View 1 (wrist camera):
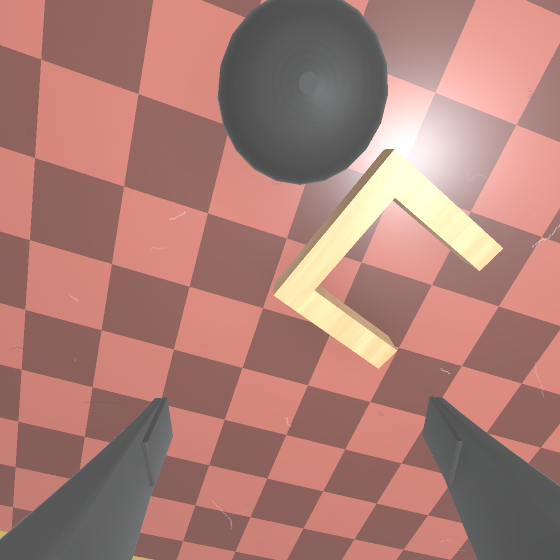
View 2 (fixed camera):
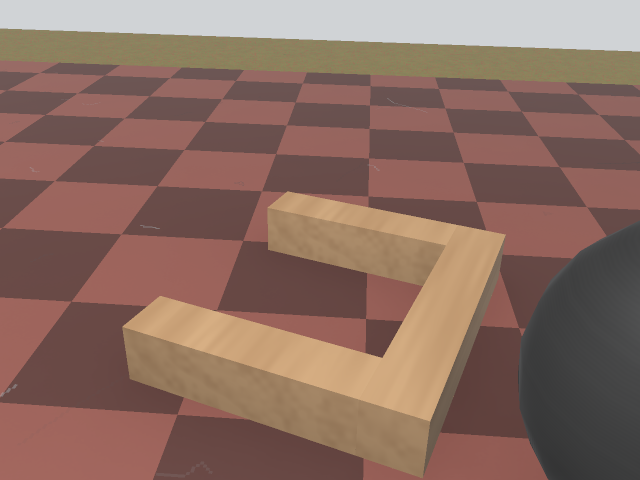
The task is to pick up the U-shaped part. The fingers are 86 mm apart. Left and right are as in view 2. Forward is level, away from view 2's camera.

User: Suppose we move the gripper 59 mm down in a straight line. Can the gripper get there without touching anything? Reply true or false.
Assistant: true
